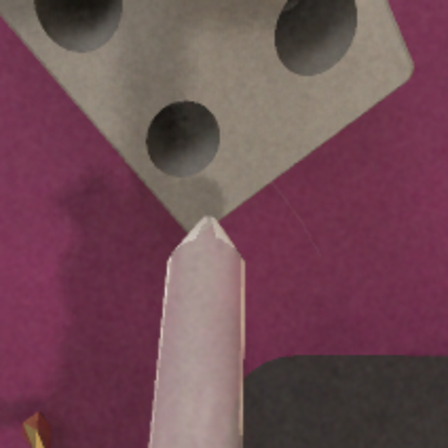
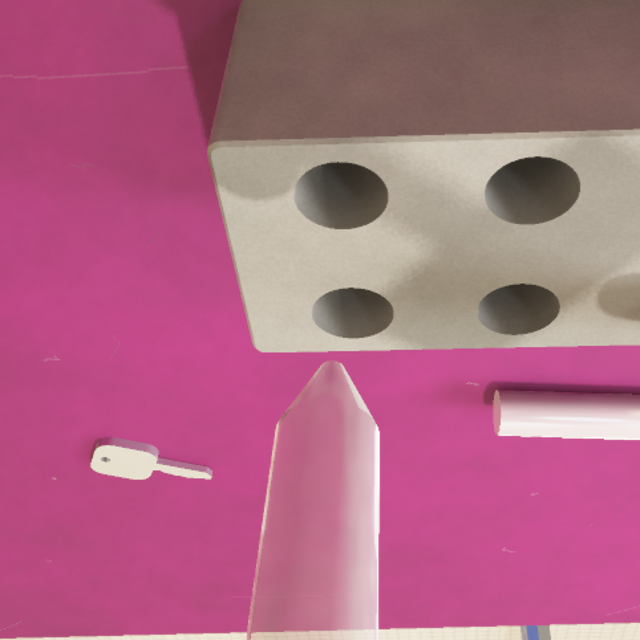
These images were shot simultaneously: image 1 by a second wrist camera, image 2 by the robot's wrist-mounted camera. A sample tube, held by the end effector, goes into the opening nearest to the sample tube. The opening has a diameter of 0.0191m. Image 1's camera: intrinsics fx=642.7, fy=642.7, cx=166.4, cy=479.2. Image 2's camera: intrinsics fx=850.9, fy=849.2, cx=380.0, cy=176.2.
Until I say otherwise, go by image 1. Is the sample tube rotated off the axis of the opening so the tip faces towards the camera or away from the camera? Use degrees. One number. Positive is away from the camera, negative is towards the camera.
-4
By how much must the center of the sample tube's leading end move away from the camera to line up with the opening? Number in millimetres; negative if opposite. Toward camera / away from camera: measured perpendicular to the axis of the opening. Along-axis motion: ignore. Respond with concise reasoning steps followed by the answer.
Image 1: tip at [208, 224], opening at [183, 140]
Image 2: tip at [332, 369], opening at [341, 197]
Let g be the gap along the axis, d the offset away from image 1's camera, and s the offset to the right in image 1
s ≈ 1.2 mm
In image 1 it looks 17.0 mm out along the axis: 0.43 g + 0.9 d - 0.01 s = 17.0
In image 2 it looks 28.9 mm out along the axis: 0.7 g - 0.21 d + 0.68 s = 28.9
Solving: g = 40.1 mm, d = -0.2 mm
=> 0.2
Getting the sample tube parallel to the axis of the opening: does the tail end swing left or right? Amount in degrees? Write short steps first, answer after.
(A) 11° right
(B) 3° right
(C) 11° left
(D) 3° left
Tip at [208, 224]
50 mm back along its center line: [197, 409]
If it were straight, that would be at [247, 385]
The difference has a component of 54.6 px left
At about 5.76 px/mm, that's 54.6 / 5.76 = 9.5 mm
Its tail end leans asin(9.5 / 50) = 11° that way, so its tip points right
=> A
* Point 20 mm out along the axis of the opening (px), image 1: [192, 180]
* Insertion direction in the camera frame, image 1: [-0.09, -0.79, 0.60]
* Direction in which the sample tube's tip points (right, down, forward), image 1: [0.07, -0.86, 0.50]
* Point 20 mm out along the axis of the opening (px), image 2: [337, 273]
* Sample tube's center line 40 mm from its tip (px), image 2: [315, 593]
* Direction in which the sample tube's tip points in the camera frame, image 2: [0.00, -0.52, 0.85]
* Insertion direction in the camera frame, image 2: [0.00, -0.69, 0.73]
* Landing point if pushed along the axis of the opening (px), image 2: [340, 201]
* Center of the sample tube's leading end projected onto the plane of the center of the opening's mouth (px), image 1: [187, 137]
